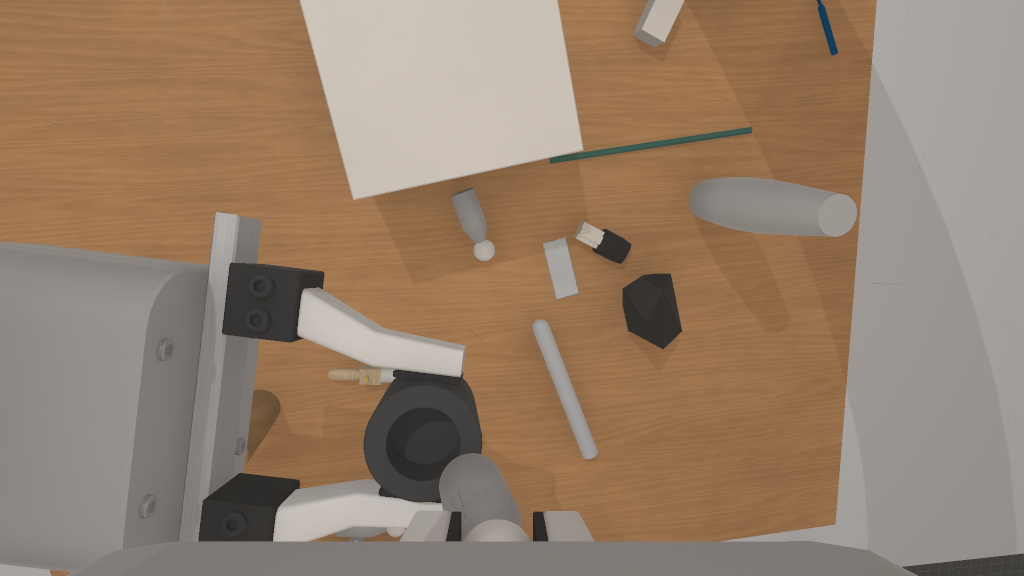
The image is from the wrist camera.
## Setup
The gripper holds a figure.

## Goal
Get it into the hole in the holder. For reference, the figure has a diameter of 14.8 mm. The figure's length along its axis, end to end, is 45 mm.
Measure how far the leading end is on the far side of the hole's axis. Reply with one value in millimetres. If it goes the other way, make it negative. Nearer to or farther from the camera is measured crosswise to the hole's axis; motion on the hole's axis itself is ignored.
+9.2

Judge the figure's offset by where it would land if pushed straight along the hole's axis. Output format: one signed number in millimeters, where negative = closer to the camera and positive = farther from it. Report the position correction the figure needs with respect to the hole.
-9.2

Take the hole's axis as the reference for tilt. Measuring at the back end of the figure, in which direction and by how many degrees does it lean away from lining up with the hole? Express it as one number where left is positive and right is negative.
-5°

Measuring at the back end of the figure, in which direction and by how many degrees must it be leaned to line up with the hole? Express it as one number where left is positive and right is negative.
+5°
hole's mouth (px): (423, 444)
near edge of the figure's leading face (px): (471, 454)
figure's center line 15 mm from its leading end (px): (479, 508)
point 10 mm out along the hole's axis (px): (421, 457)
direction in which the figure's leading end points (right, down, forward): [-0.19, -0.01, 0.98]
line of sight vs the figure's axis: 20 degrees

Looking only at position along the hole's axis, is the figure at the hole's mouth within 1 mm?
yes
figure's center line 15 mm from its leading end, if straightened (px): (473, 508)
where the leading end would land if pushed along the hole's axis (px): (470, 482)
